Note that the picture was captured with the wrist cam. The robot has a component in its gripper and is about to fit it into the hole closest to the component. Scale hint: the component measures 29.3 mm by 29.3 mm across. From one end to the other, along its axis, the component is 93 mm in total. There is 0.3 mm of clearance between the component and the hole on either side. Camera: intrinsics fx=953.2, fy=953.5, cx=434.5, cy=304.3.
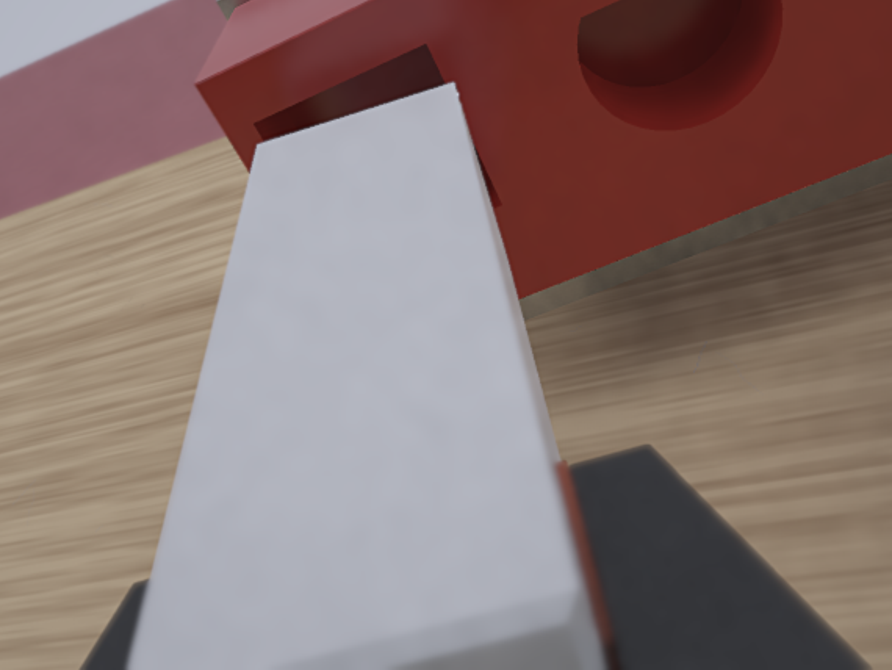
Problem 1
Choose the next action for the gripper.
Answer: Tilt the component's back end 2° to the left, pivoting on its tip. Turn it 8° anticlockwise, as seen from its back end. Move the component 1 mm to the left. Then guide it straight in.
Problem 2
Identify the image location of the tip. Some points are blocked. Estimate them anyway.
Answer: (387, 199)
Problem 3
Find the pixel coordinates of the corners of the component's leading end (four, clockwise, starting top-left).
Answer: (269, 146), (447, 89), (496, 248), (333, 297)
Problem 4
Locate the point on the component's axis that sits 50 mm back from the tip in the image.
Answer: (397, 404)
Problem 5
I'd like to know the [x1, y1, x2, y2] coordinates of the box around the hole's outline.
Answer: [252, 43, 502, 271]
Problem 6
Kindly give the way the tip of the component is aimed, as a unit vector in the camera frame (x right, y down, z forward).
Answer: [-0.06, -0.53, 0.85]
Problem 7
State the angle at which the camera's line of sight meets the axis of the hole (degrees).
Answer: 25°
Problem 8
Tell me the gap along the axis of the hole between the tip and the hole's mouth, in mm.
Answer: 13 mm
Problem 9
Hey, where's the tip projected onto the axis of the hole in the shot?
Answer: (379, 201)
